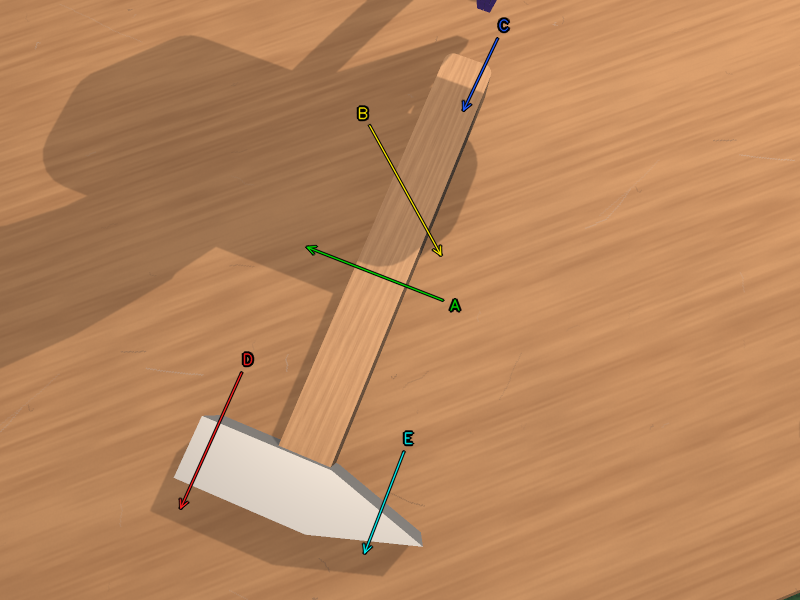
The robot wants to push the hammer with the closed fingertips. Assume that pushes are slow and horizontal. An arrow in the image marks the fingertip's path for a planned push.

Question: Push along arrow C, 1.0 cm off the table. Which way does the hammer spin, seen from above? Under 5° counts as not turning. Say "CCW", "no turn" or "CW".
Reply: no turn
